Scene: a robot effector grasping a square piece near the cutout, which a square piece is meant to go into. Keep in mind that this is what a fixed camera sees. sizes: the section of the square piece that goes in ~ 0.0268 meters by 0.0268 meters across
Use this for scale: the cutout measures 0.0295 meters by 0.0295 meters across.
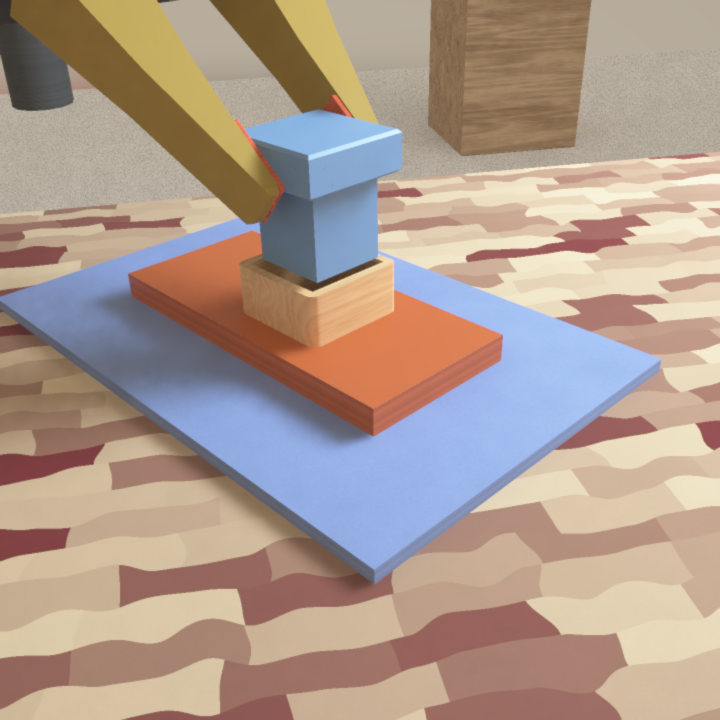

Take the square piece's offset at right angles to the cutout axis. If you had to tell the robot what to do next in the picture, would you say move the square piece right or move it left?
I'd say move it left.
